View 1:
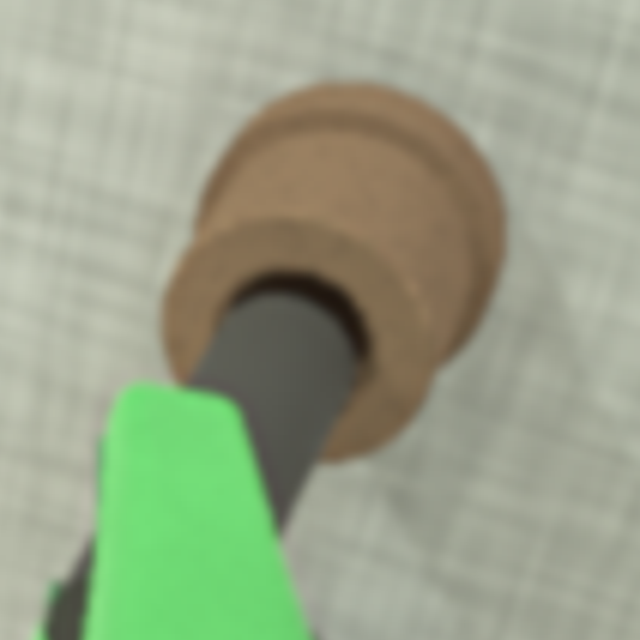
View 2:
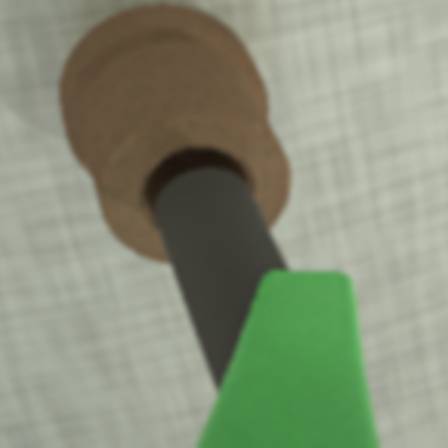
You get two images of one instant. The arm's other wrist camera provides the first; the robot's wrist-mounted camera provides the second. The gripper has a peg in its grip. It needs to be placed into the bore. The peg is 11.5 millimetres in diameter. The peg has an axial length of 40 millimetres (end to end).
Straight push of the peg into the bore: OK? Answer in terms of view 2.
Yes. It's lined up and straight, so slide it straight in.
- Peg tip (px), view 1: (283, 362)
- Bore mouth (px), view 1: (294, 344)
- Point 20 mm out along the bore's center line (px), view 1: (226, 469)
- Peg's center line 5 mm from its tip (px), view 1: (267, 392)
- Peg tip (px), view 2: (204, 209)
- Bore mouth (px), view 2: (197, 193)
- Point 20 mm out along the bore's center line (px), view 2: (242, 301)
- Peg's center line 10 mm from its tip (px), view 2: (226, 261)
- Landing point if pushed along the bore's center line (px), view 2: (198, 193)
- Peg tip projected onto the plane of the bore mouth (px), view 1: (293, 344)
